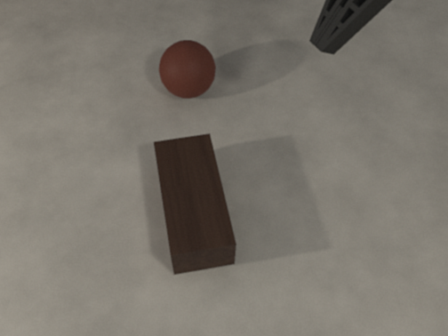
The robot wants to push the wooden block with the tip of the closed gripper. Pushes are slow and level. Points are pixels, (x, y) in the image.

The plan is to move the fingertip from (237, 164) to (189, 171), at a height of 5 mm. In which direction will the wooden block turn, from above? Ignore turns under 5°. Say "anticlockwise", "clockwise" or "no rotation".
anticlockwise
